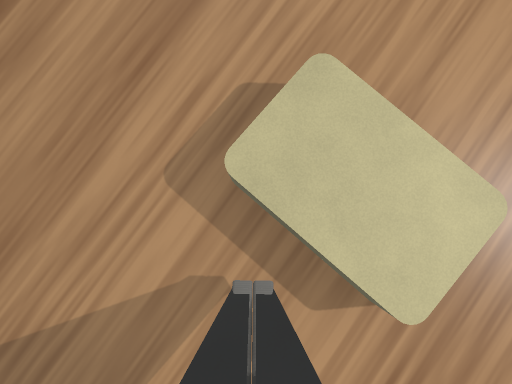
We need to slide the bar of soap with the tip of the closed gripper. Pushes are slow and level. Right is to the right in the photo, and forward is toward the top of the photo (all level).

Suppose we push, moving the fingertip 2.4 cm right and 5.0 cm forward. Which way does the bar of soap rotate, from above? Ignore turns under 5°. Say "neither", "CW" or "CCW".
CW

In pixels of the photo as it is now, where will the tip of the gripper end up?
[315, 154]

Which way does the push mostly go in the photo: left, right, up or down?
up

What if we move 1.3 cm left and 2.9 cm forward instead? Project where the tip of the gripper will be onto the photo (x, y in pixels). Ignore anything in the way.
[218, 209]
